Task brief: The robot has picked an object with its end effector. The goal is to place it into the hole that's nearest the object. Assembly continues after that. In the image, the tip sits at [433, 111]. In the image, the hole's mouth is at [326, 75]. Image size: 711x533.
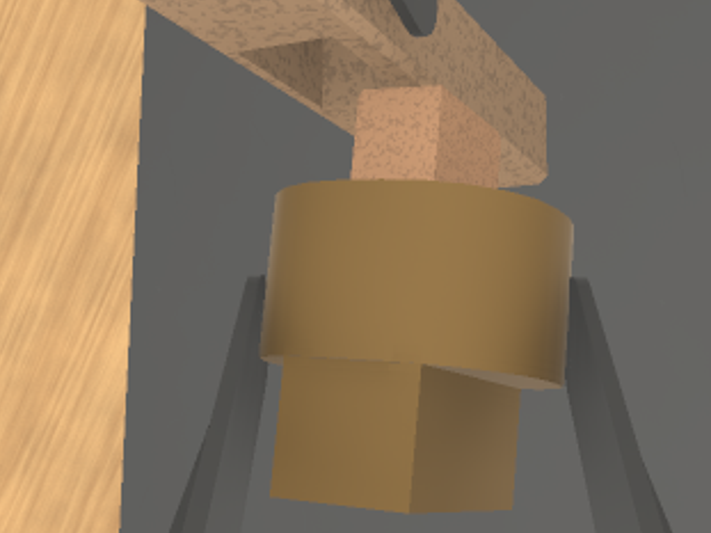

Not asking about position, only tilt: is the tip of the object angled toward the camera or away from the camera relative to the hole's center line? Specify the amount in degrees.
2° toward
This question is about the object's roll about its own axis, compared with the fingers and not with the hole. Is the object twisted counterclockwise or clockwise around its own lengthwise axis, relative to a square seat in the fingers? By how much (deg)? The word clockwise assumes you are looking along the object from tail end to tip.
24° counterclockwise
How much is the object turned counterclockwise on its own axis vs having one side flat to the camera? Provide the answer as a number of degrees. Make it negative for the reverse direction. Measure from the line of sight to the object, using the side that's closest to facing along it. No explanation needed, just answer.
+24
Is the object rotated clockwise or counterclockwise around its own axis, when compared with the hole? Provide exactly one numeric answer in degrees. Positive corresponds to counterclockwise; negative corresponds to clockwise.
+1
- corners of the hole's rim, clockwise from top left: [235, 52], [332, 36], [409, 96], [322, 108]
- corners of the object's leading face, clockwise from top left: [363, 89], [441, 85], [498, 132], [427, 134]
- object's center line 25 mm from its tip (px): [421, 262]
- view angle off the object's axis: 74°
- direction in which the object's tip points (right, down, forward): [0.09, -0.98, 0.15]
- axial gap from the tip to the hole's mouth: 6.0 mm
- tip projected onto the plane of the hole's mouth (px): [433, 76]
